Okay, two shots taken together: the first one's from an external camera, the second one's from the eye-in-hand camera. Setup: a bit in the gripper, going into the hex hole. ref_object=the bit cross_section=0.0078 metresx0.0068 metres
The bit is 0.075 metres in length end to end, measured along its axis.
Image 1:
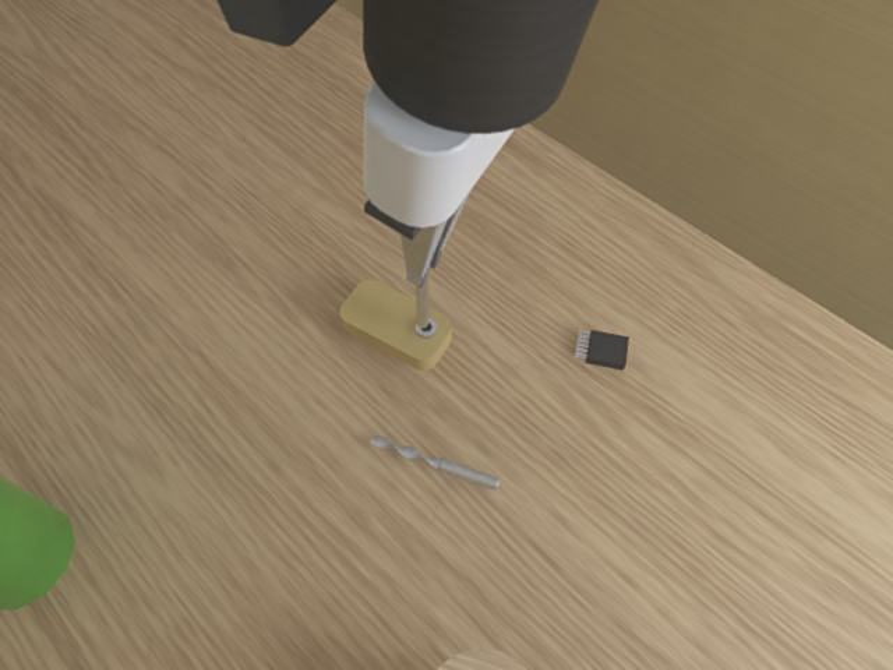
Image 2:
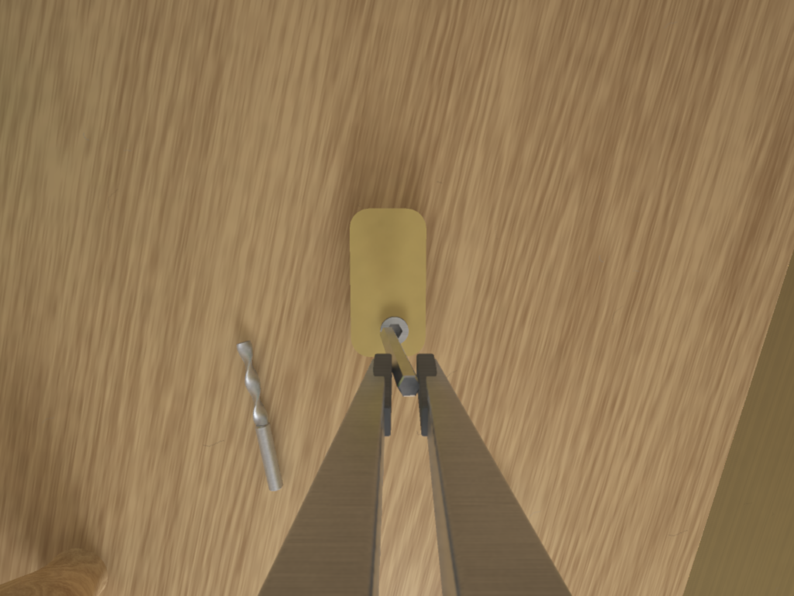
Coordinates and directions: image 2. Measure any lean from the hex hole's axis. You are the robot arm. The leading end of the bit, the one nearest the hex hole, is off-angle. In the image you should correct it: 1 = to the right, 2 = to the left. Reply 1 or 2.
1
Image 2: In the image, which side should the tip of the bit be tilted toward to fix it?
Right
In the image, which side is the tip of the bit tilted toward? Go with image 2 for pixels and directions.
Left
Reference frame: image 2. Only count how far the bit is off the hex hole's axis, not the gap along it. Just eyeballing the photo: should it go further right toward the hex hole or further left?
It should go further right.
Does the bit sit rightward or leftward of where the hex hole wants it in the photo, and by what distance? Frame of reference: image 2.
Leftward, 3.7 mm
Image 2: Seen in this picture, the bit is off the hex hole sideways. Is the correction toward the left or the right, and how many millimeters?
Toward the right, 3.7 mm
